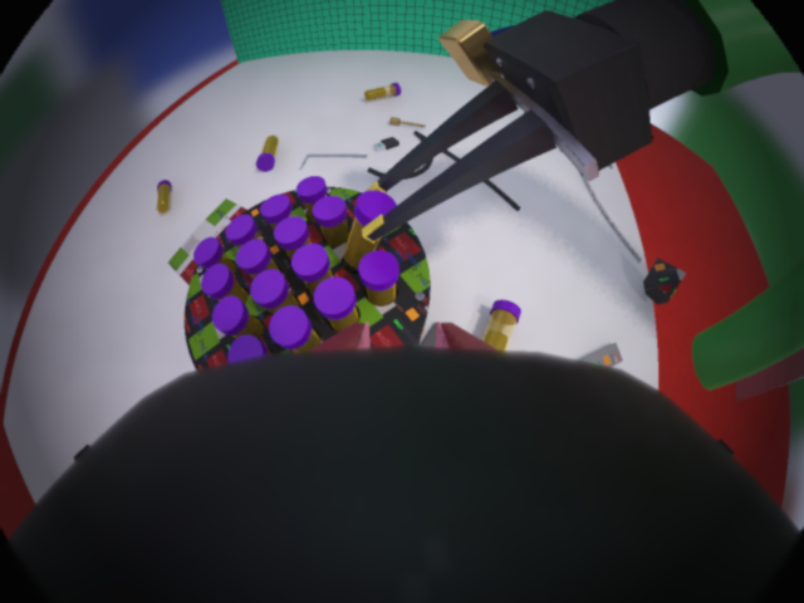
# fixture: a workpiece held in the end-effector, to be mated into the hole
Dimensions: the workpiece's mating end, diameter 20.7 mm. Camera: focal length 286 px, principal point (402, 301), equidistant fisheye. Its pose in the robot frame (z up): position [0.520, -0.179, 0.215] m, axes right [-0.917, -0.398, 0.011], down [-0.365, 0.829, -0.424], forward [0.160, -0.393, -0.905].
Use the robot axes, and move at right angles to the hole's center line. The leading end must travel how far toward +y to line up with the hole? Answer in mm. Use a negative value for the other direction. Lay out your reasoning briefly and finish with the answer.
Move to the right ≈ -0.5 mm, along [-0.78, -0.62, 0.00]
Move further from the camera ≈ 0.1 mm, along [0.62, -0.78, 0.00]
y: -0.5 × -0.62 + 0.1 × -0.78 = 0.2 mm
So: 0.2
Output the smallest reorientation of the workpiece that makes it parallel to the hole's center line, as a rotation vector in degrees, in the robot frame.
[-7, 17, 0]
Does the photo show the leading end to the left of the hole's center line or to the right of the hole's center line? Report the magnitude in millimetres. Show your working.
Leading end at (357, 256), hole at (357, 260)
Gap along the axis ≈ 5.2 mm
Pushed straight in, it lands at (357, 260)
Its miss has a component of 0.7 px to the right
Scale that way ≈ 1.29 px/mm
Offset = 0.7 / 1.29 = 0.5 mm
So: Right, 0.5 mm
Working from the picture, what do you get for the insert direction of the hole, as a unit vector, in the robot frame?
[0.00, 0.00, -1.00]
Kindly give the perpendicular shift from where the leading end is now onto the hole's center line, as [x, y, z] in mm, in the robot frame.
[0.5, 0.3, 0.0]
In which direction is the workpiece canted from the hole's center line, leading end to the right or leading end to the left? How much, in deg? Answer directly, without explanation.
Left, 18 degrees
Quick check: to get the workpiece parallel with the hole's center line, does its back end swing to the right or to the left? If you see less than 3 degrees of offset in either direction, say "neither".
Left
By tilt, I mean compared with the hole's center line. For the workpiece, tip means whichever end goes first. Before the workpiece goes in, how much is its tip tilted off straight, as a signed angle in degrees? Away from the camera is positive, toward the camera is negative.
+5°
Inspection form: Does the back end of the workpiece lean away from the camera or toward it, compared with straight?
The back end leans 5° toward the camera.
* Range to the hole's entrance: 22.3 cm
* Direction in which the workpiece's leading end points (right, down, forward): [-0.33, 0.40, 0.86]
